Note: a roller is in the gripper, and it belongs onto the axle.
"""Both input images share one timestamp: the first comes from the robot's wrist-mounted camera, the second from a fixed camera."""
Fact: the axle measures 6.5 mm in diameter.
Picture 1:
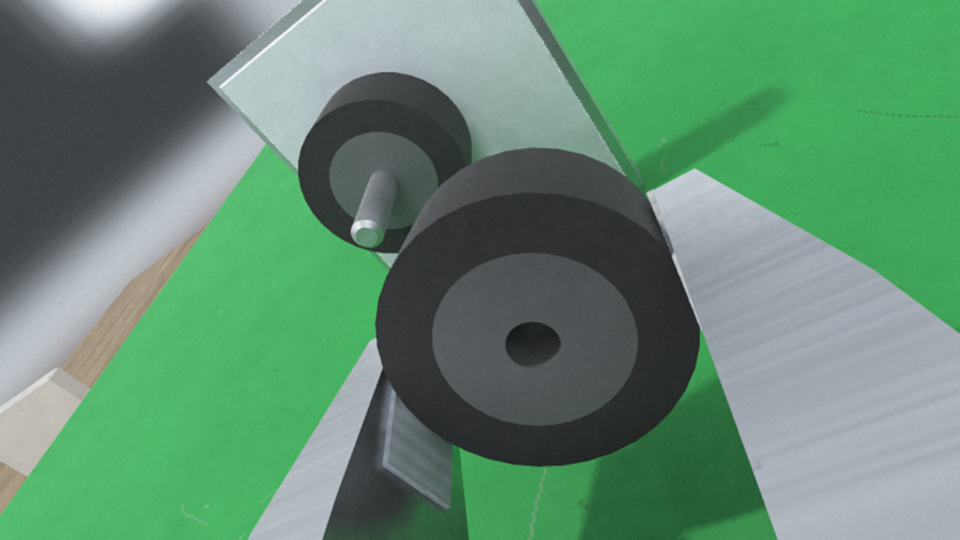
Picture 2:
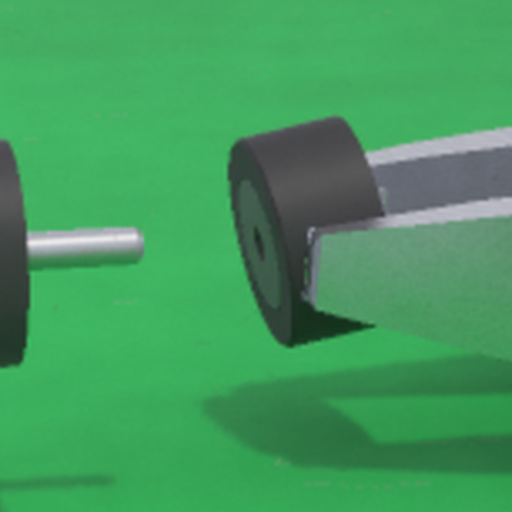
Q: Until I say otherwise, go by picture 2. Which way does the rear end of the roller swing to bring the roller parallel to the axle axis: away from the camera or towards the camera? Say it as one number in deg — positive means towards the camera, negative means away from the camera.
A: -1

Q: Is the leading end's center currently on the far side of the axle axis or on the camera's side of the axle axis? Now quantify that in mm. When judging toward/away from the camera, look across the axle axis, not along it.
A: 33.3 mm to the far side

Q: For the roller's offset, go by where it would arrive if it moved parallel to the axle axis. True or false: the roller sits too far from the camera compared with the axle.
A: True

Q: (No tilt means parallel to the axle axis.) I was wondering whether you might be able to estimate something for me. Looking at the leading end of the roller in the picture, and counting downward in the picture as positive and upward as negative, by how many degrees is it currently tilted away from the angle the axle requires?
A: +10°

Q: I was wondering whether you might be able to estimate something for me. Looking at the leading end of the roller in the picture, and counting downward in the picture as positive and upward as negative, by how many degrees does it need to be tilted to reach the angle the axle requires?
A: -10°
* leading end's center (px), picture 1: (536, 275)
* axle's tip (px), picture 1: (366, 236)
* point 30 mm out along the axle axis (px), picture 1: (332, 341)
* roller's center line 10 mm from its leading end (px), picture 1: (534, 309)
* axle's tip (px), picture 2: (141, 245)
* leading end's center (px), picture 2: (259, 244)
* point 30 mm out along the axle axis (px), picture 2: (316, 235)
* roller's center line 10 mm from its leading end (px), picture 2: (313, 231)
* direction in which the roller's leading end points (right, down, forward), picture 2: [-0.97, 0.24, -0.04]
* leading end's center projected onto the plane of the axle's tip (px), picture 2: (107, 253)
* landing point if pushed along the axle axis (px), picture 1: (529, 186)

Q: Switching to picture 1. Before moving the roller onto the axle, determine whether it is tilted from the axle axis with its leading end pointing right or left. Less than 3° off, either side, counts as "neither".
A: right
